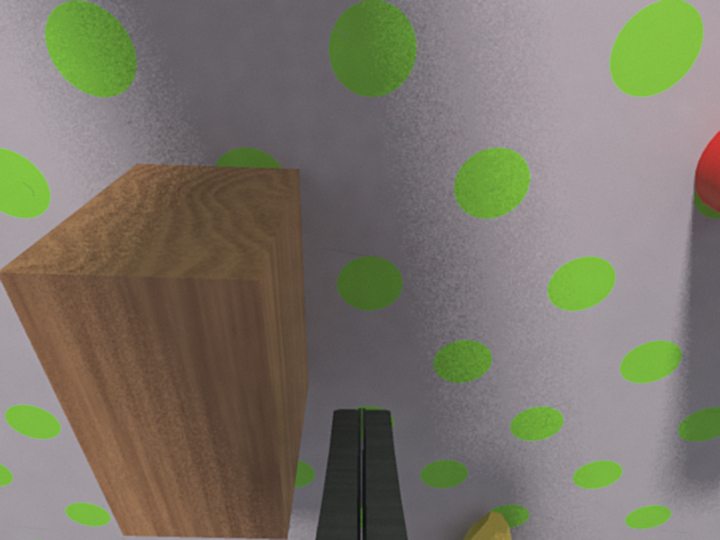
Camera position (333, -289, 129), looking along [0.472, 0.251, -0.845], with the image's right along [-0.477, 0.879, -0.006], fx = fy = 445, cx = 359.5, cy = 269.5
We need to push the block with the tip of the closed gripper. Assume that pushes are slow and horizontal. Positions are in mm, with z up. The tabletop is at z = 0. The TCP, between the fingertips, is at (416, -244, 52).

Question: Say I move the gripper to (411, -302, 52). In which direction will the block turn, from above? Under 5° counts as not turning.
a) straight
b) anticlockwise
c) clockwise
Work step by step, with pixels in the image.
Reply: The push goes from (361, 416) to (146, 319).
In the image, it goes mostly left.
The center of mass is at (212, 350). Projected to the push's height, it's at (188, 408).
The push's line passes above the center of mass.
Pushing left, above the center of mass, turns it counterclockwise.
Answer: b

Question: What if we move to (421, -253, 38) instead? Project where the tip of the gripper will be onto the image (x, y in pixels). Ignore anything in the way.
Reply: (327, 378)

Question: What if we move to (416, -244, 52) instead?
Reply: (362, 415)

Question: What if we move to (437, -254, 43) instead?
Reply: (298, 426)

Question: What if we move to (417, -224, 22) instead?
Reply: (414, 364)
